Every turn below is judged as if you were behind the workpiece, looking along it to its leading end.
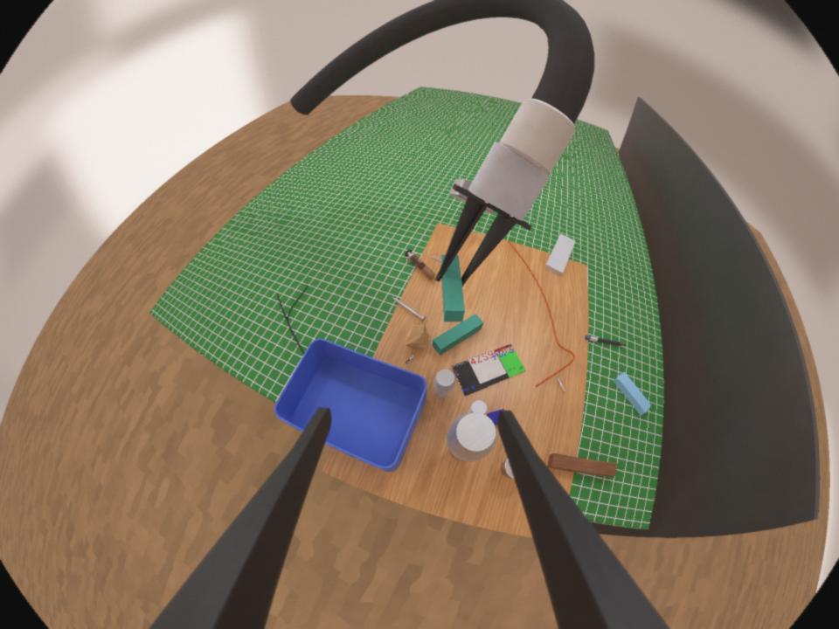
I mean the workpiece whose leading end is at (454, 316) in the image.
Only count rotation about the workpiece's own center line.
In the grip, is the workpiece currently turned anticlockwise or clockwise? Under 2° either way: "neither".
Clockwise
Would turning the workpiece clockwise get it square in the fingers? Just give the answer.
No
